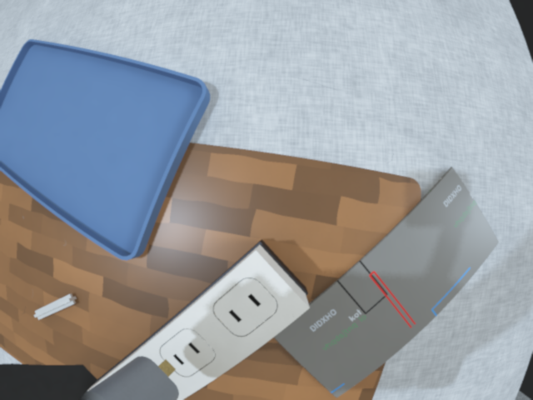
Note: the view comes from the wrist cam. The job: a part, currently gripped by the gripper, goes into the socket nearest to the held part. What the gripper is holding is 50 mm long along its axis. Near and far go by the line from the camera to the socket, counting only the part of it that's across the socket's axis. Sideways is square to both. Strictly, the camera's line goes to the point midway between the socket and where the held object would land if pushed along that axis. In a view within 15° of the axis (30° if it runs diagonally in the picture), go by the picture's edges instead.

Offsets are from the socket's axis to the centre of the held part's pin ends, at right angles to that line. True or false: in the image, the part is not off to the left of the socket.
False
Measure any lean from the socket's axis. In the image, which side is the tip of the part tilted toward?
Right
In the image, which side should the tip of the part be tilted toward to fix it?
Left
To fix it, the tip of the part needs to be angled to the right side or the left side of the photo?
It needs to be angled to the left side.
